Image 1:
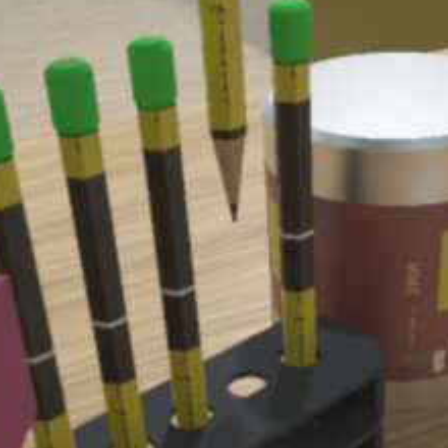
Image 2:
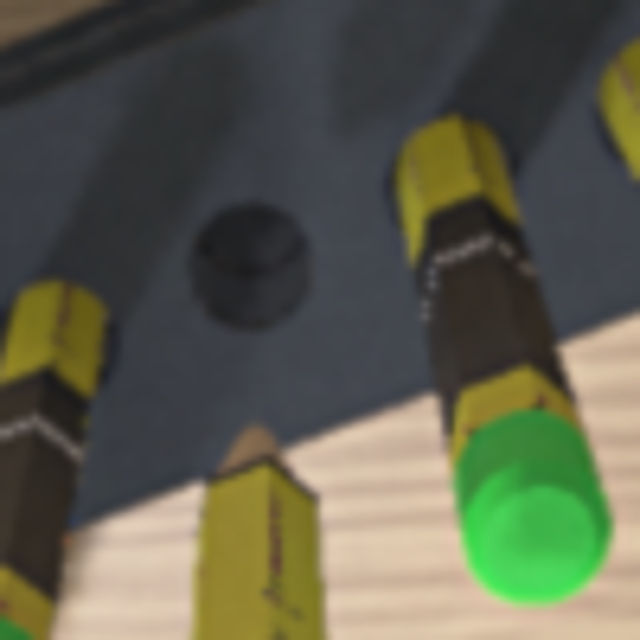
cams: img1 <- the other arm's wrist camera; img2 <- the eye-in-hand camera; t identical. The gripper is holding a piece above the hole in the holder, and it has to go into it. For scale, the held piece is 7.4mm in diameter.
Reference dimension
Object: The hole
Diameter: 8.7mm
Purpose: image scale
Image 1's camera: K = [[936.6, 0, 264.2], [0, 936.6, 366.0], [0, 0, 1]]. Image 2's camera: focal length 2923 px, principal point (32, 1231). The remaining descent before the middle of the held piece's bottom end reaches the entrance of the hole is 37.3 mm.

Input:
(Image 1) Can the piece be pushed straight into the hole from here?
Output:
Yes. It's lined up and straight, so slide it straight in.
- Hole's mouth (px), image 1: (248, 382)
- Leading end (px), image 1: (234, 222)
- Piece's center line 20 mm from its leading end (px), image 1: (227, 119)
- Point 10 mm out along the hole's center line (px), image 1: (245, 343)
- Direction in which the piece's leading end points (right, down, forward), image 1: [0.05, 0.82, 0.57]
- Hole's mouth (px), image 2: (250, 267)
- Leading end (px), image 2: (256, 425)
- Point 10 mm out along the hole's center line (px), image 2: (250, 304)
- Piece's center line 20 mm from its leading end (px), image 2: (256, 534)
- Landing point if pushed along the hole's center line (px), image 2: (256, 267)
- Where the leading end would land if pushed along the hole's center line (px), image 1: (246, 383)
